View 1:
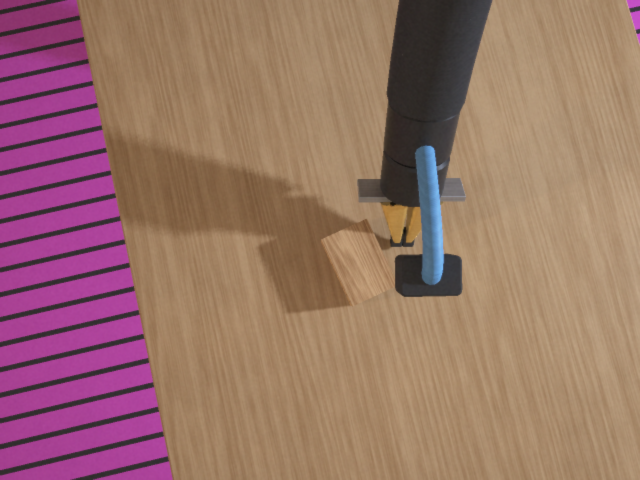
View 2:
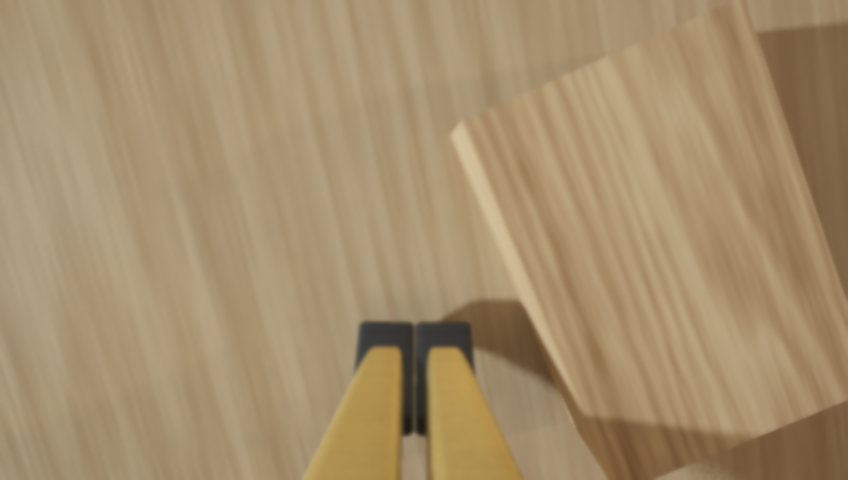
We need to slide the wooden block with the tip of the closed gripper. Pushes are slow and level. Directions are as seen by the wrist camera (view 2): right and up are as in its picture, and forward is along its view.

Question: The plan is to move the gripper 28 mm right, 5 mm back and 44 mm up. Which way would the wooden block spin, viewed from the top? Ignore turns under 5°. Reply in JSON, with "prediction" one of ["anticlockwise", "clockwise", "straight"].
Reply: {"prediction": "clockwise"}

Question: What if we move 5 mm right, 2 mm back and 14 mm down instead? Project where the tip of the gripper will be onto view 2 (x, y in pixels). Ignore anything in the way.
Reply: [441, 410]

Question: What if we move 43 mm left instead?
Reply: [191, 333]

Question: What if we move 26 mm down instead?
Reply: [415, 466]
